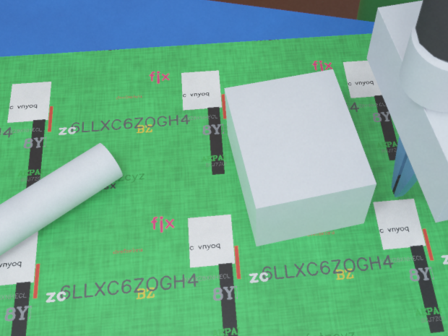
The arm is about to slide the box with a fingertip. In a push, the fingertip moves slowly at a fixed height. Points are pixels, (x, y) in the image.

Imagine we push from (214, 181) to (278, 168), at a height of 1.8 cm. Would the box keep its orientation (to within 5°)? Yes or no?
Yes
